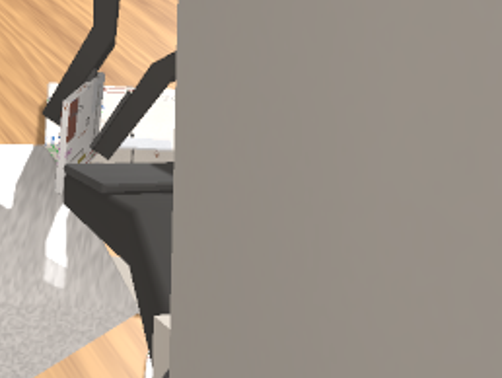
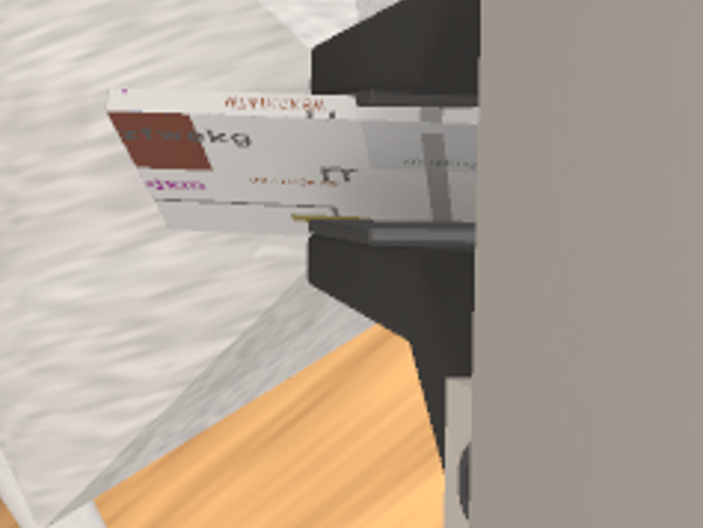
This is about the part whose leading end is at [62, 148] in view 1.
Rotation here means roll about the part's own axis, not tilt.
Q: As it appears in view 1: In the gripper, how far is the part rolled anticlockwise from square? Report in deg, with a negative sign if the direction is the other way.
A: 25.7
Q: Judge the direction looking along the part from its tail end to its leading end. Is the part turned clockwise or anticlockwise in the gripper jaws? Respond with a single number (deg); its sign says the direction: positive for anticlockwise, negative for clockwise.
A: -25.7
